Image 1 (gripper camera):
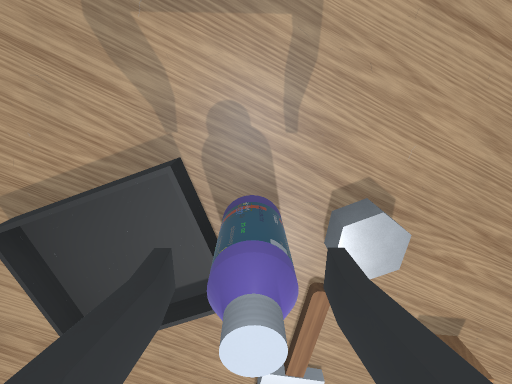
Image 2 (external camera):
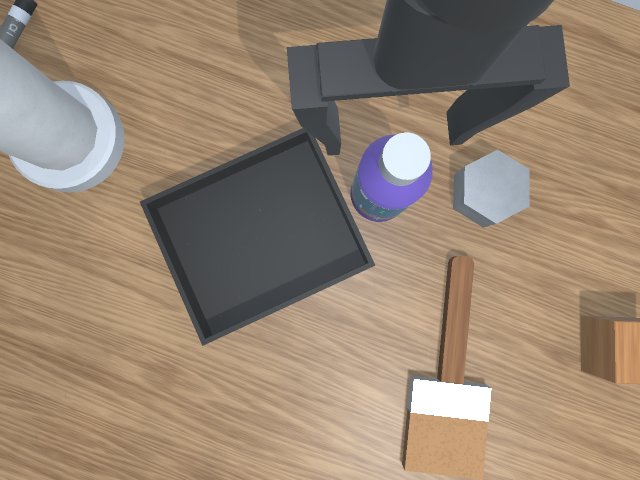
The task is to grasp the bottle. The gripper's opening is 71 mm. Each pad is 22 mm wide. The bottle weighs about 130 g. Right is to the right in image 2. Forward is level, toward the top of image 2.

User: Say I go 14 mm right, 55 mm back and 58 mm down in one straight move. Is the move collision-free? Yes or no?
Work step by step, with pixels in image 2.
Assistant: Path of the gripper's tip: (393, 133) to (399, 228)
Height above the table: 95 mm to 37 mm
Nothing is in the way.
Answer: Yes
